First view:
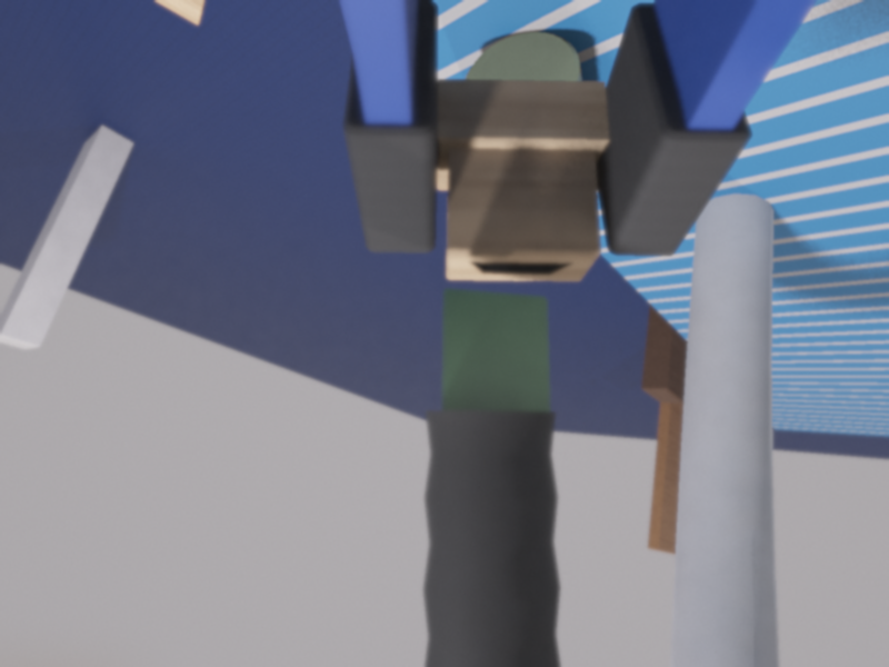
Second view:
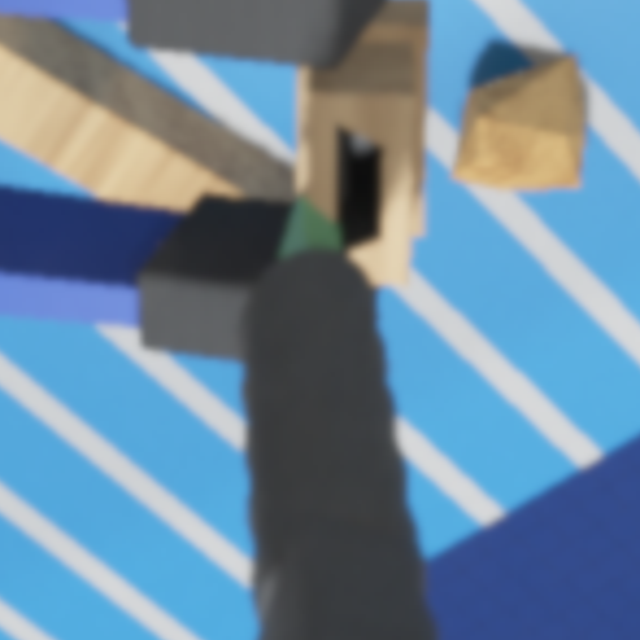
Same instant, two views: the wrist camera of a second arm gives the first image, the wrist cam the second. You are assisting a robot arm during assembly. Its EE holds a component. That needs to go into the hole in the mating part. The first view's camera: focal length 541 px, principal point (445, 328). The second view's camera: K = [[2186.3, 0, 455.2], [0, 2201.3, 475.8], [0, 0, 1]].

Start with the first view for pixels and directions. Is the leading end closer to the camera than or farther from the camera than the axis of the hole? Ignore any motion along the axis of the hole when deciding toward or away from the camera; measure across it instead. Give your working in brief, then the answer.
The first view: leading end at (490, 296), hole at (519, 268)
The second view: leading end at (301, 260), hole at (359, 193)
Let g be the gap along the axis, d the offset away from the first view's camera, and s the offset to the right in the first view
s ≈ -3.6 mm
In the first view it looks 3.1 mm out along the axis: 0.93 g + 0.36 d + 0.01 s = 3.1
In the second view it looks -4.9 mm across the axis (right is positive): 0.99 d - 0.15 s = -4.9
Solving: g = 5.5 mm, d = -5.5 mm
Answer: Closer
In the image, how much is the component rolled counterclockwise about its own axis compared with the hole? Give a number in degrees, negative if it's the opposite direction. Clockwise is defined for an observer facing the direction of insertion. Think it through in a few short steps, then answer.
Across its leading end, its midline runs from (442, 292) to (535, 299)
Matched to the hole, that would run from (440, 295) to (539, 296)
So it's rolled about 16° clockwise
Answer: -16
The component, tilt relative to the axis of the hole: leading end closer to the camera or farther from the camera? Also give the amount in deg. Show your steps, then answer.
If it were straight, the component would be seen about 72° from end-on
It's seen about 77° from end-on
Its back end leans 77 - 72 = 5° farther from the camera, so its leading end points closer to the camera
Answer: Closer, 5 degrees
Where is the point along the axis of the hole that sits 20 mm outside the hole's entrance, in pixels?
(523, 424)
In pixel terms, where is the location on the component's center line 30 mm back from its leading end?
(492, 564)
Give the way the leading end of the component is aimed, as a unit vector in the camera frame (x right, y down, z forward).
[0.01, -0.98, 0.17]
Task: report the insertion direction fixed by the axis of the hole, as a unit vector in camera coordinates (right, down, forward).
[0.01, -0.97, 0.26]
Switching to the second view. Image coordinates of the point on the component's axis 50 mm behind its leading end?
(334, 559)
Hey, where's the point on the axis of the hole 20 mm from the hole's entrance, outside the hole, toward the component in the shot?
(354, 288)
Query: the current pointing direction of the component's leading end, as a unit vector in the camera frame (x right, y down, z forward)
[-0.11, -0.50, 0.86]
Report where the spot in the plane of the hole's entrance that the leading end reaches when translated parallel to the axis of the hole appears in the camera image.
(303, 235)
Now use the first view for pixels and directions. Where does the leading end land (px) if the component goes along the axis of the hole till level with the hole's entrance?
(489, 252)
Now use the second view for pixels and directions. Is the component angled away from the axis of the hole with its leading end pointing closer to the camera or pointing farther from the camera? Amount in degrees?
Farther, 1 degree
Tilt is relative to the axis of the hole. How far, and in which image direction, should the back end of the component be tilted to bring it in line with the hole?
5° to the left
